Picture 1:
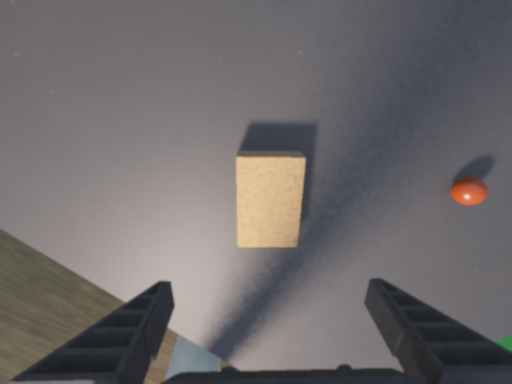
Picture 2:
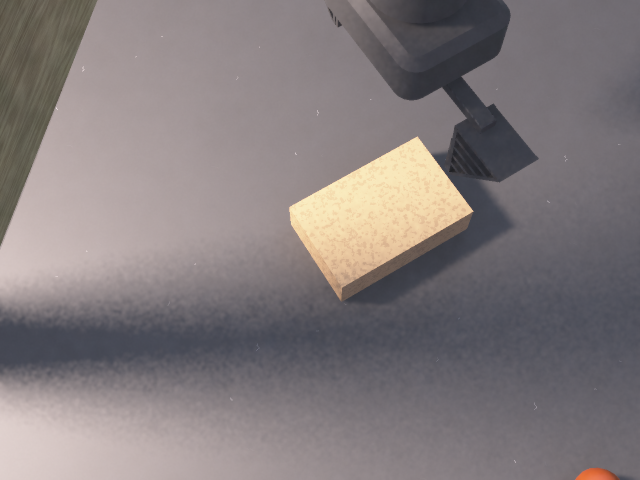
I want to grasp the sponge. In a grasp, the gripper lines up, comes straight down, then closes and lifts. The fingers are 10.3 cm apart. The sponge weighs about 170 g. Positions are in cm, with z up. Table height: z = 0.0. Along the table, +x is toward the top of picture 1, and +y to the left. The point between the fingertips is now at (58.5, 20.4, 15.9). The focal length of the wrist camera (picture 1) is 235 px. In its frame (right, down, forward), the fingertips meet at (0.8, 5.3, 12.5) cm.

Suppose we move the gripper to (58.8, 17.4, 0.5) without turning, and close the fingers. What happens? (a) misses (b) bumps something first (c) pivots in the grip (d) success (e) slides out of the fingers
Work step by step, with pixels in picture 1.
Open fingertips: (241, 184) and (331, 184)
Their height above the table: 0.5 cm
Way in: a finger hits the sponge at (240, 185).
Answer: b
